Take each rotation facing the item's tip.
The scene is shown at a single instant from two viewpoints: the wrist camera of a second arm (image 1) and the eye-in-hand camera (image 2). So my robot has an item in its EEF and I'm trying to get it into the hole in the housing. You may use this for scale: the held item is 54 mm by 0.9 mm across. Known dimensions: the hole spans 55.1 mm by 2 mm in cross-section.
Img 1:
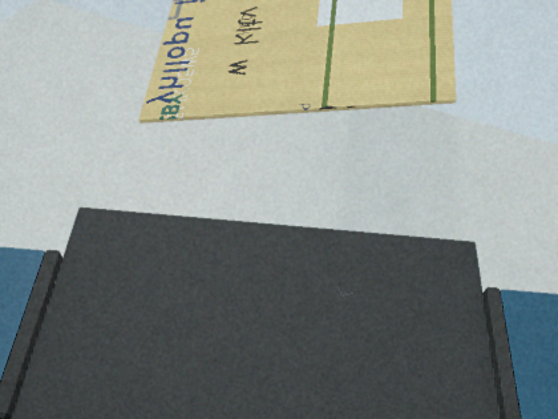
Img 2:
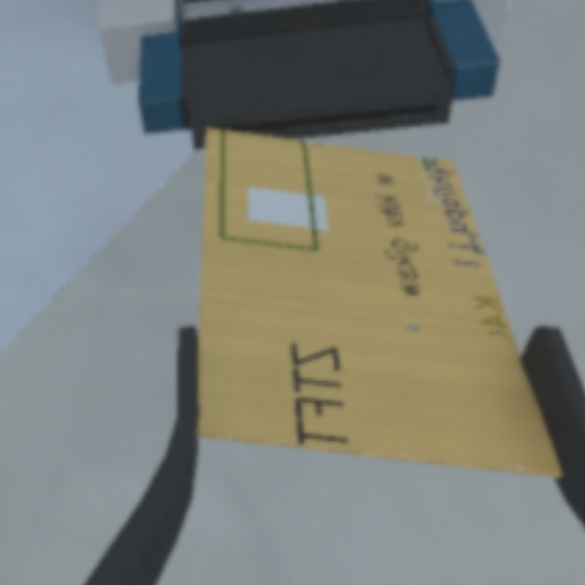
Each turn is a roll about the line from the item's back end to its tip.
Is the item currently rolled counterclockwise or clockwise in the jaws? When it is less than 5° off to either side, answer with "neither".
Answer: counterclockwise

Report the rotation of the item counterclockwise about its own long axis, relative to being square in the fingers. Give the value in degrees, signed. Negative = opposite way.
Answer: 7

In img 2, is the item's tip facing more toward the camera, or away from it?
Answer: away
